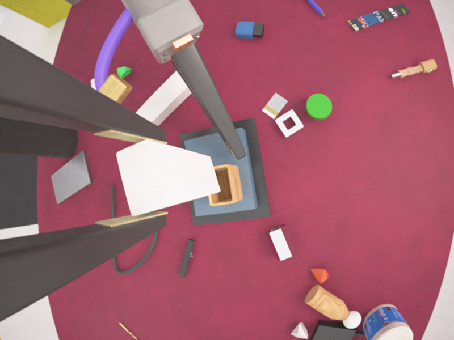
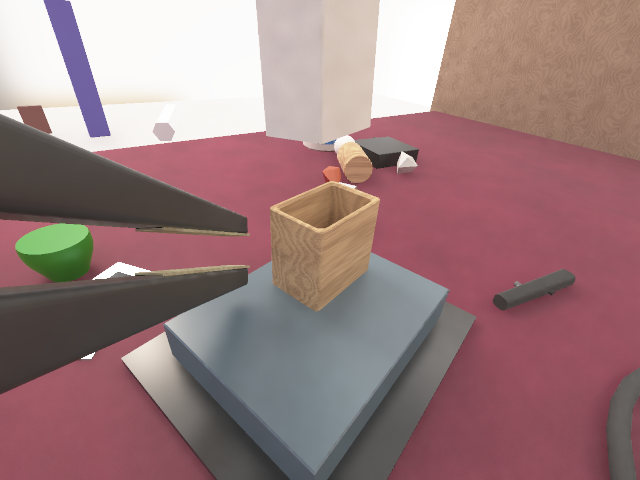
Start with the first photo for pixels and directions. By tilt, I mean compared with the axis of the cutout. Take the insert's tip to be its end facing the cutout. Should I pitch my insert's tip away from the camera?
No.
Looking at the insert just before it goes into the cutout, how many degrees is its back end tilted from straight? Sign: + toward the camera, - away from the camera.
+5°
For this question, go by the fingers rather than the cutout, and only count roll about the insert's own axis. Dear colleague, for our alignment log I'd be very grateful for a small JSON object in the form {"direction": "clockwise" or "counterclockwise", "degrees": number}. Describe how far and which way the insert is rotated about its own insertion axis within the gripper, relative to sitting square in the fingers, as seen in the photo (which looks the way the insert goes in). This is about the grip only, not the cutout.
{"direction": "counterclockwise", "degrees": 17}
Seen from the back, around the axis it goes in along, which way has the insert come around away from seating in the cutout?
Counterclockwise
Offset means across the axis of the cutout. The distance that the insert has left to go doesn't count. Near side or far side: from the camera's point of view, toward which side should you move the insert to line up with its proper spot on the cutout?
Near side
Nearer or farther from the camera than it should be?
farther
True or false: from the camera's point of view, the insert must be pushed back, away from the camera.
False
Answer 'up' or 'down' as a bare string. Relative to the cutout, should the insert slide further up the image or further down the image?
down
